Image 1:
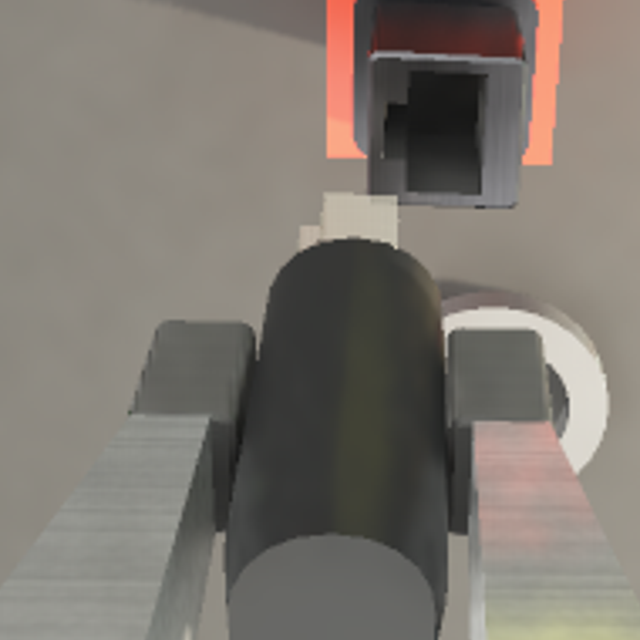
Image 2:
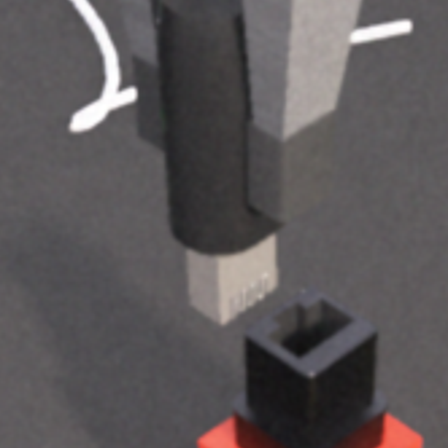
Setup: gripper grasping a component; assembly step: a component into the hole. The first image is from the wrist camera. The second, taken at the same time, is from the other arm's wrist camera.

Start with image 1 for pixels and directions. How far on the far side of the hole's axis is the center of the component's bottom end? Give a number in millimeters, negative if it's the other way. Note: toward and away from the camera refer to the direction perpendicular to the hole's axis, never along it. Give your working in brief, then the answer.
Image 1: tip at (361, 250), hole at (445, 134)
Image 2: tip at (233, 297), hole at (310, 328)
Let g be the gap along the axis, d the offset away from image 1's camera, and s the offset to the right in image 1
s ≈ -7.5 mm
In image 1 it looks 10.6 mm out along the axis: 0.37 g + 0.93 d + 0.06 s = 10.6
In image 2 it looks 4.6 mm out along the axis: 0.74 g - 0.48 d - 0.47 s = 4.6
Solving: g = 7.3 mm, d = 9.0 mm
Answer: 9.0
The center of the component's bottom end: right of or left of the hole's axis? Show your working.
Tip at (361, 250), hole at (445, 134)
Gap along the axis ≈ 7.4 mm
Pushed straight in, it lands at (364, 217)
Its miss has a component of 78.7 px left
Scale that way ≈ 10.48 px/mm
Offset = 78.7 / 10.48 = 7.5 mm
Answer: Left
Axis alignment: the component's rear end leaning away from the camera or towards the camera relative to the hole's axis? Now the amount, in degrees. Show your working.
If it were straight, the component would be seen about 26° from end-on
It's seen about 27° from end-on
Its rear end leans 27 - 26 = 1° away from the camera, so its tip points towards the camera
Answer: Away, 1°
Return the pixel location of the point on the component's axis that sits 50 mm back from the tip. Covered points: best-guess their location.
(335, 597)
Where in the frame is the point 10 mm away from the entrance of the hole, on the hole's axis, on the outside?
(446, 176)
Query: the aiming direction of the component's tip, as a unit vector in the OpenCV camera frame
[-0.08, -0.51, 0.86]
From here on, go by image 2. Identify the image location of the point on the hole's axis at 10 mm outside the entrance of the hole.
(311, 278)
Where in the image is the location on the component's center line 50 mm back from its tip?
(221, 10)
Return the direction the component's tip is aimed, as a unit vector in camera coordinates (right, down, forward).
[0.05, 0.64, 0.77]
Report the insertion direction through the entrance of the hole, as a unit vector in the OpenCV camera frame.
[0.04, 0.65, 0.76]
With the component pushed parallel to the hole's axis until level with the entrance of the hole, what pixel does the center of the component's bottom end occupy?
(234, 333)
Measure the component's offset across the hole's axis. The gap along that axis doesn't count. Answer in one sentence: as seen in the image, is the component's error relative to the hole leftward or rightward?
Its error is leftward.
